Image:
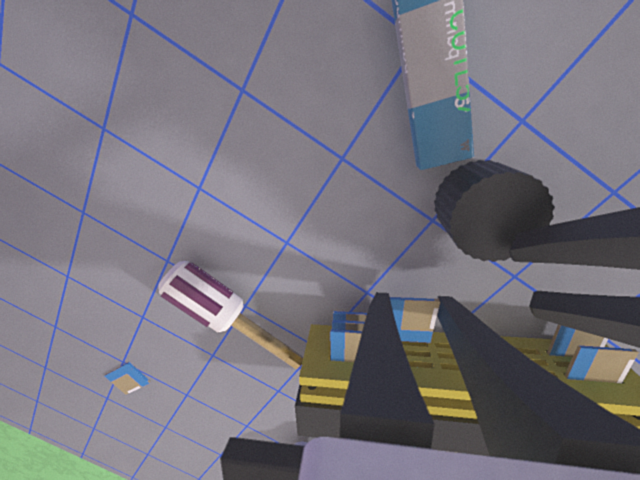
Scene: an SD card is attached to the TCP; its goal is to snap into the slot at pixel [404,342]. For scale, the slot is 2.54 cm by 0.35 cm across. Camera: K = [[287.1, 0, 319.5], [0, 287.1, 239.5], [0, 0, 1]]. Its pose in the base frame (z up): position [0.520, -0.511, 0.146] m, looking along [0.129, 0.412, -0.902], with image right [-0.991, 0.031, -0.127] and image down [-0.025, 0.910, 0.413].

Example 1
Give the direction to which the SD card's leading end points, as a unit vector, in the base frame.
[-0.01, 0.98, -0.17]
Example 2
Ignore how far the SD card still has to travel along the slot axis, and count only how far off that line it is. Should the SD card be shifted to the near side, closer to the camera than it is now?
No
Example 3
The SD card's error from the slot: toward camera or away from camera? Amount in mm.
Toward camera, 4.5 mm.
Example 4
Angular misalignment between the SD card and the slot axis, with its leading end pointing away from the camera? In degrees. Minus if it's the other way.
10
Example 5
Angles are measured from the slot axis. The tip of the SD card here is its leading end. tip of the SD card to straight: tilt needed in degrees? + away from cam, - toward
-10°
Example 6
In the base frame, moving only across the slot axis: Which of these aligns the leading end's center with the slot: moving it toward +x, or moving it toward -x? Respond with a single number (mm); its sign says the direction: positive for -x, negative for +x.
-0.2
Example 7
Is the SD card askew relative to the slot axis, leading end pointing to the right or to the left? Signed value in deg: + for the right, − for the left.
-1
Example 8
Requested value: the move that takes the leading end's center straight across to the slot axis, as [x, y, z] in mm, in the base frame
[0.2, 0.0, -4.6]
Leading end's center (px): [407, 339]
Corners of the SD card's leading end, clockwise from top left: [385, 336], [429, 339], [430, 342], [385, 340]
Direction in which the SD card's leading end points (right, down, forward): [0.07, 0.82, 0.56]
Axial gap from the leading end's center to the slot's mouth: 6.7 mm
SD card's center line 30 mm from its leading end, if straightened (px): [412, 294]
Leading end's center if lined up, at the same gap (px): [405, 333]
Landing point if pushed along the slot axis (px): [406, 348]
